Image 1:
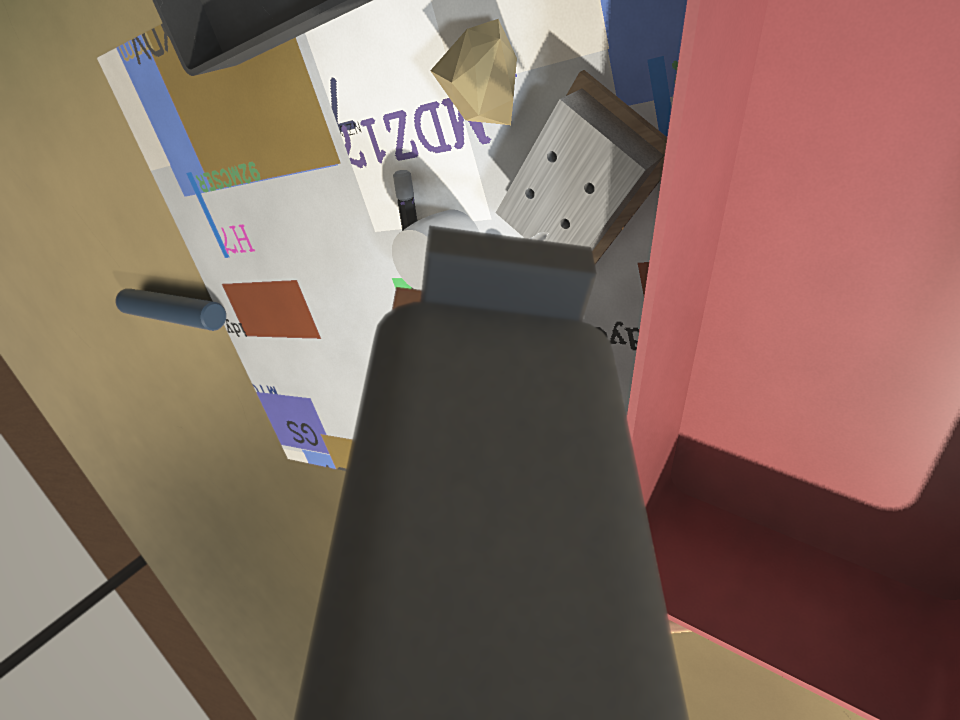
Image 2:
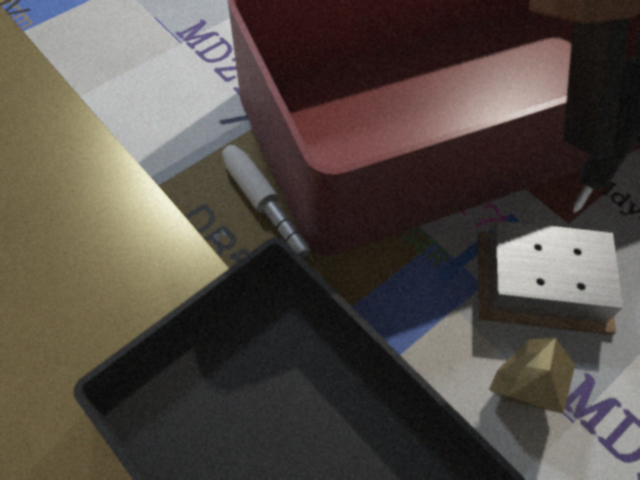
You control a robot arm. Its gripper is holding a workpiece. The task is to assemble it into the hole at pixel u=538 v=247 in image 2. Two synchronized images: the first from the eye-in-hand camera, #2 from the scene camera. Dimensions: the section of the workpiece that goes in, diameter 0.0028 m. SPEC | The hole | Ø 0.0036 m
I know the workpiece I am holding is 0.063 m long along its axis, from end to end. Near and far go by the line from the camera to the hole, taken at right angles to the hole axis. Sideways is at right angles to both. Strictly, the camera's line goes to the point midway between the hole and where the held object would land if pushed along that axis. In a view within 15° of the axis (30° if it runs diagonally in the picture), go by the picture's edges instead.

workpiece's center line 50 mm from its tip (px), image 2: (629, 118)
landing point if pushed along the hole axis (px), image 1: (584, 205)
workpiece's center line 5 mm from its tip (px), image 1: (539, 238)
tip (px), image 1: (548, 232)
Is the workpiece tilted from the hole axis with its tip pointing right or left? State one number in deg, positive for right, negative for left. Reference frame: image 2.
2
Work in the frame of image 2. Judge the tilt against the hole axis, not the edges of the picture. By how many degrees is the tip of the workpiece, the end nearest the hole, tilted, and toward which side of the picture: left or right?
2° to the right
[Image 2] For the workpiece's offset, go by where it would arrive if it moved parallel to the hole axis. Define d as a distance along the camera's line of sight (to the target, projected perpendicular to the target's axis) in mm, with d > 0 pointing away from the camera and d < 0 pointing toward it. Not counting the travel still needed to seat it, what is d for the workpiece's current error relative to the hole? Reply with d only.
4
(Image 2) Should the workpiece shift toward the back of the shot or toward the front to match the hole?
Toward the front
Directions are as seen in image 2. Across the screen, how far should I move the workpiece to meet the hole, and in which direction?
4 mm to the left
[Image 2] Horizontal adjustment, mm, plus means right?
-4 mm
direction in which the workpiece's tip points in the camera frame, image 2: [0.03, 0.50, 0.86]
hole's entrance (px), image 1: (589, 188)
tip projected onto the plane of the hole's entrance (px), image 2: (551, 245)
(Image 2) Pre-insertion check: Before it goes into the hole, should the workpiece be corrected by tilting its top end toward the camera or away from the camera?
Its top end should be tilted 2° away from the camera.
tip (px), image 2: (574, 212)
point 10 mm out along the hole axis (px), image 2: (546, 234)
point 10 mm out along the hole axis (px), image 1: (574, 199)
